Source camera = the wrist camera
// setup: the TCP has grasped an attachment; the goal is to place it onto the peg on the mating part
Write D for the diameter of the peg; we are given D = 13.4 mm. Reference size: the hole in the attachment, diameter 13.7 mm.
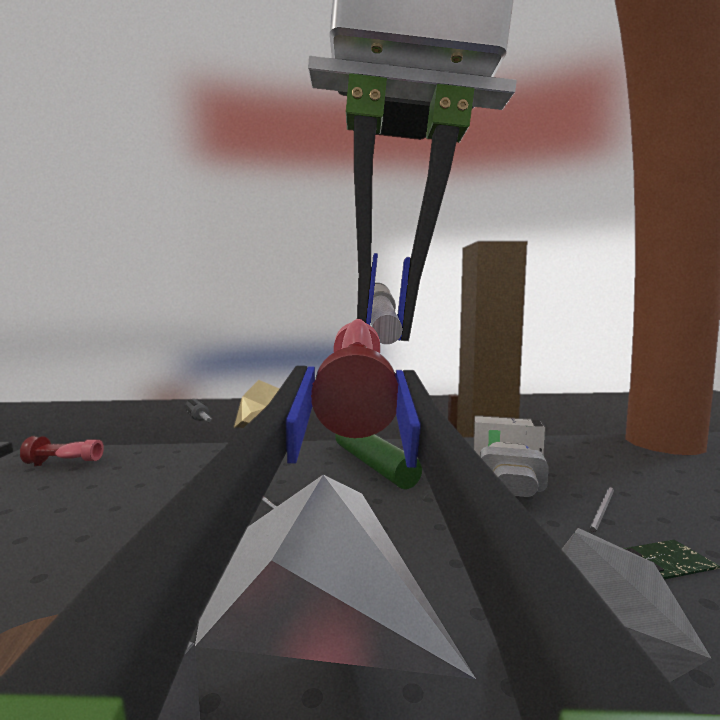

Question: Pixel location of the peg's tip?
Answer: (387, 329)
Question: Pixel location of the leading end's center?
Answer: (357, 343)
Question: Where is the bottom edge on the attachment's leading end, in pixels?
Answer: (357, 365)
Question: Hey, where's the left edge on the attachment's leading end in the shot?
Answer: (334, 343)
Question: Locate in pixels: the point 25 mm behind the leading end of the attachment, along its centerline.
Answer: (356, 359)
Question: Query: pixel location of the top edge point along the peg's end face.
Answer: (387, 314)
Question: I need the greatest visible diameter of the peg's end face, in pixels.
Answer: 30
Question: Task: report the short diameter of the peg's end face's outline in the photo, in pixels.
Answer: 29
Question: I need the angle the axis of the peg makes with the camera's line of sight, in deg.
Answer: 13
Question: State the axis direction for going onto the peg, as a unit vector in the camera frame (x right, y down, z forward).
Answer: [0.00, -0.28, 0.96]
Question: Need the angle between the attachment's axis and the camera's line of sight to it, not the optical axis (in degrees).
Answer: 14
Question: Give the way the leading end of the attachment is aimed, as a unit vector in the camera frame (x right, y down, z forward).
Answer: [0.00, -0.28, 0.96]
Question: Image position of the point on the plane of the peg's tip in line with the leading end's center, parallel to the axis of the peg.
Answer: (357, 343)
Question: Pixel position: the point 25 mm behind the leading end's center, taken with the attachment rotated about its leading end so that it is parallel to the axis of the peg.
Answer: (356, 359)
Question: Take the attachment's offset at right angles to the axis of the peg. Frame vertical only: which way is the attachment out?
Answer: Toward the bottom
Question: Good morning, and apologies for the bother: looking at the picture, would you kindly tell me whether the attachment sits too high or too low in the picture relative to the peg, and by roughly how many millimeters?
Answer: Too low, by 6.2 mm
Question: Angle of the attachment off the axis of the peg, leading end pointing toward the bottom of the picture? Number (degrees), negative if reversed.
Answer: 0
